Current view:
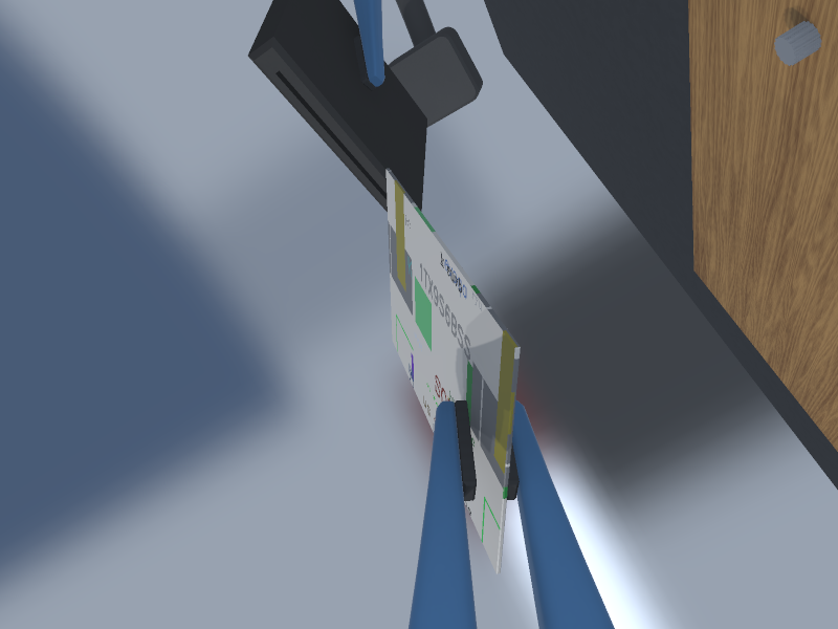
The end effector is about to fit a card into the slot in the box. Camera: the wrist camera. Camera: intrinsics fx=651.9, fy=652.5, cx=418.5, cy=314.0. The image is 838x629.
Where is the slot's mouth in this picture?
x=340, y=144

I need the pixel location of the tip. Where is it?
x=390, y=260

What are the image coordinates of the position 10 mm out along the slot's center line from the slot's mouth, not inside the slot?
x=336, y=164

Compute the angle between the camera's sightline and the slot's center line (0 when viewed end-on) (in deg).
35°

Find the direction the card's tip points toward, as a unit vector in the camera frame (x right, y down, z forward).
[-0.27, -0.50, 0.82]

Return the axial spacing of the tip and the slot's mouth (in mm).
32.9 mm

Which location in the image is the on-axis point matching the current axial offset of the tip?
x=325, y=214

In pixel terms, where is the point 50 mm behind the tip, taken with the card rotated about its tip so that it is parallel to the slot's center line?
x=375, y=408

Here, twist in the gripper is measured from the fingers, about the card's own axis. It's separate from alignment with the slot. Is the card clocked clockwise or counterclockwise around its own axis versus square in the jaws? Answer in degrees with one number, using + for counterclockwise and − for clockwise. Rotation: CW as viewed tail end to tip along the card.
1

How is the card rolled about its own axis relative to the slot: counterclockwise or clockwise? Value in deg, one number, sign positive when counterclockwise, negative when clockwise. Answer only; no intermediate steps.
-36

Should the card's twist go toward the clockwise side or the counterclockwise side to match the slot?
counterclockwise

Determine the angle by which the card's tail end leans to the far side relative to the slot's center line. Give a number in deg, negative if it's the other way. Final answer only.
-20

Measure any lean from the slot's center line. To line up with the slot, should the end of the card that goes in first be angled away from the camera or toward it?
toward

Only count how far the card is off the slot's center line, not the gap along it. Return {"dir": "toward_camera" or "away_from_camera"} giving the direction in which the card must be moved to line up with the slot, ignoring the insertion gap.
{"dir": "toward_camera"}

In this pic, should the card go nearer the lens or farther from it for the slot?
Nearer

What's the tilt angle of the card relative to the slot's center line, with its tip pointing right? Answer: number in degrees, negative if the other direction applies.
-15

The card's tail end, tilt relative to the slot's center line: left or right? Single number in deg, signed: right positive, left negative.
15

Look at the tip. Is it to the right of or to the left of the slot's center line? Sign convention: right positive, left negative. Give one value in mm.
19.6

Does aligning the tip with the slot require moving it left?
Yes

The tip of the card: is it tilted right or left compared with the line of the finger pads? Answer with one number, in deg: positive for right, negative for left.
-14
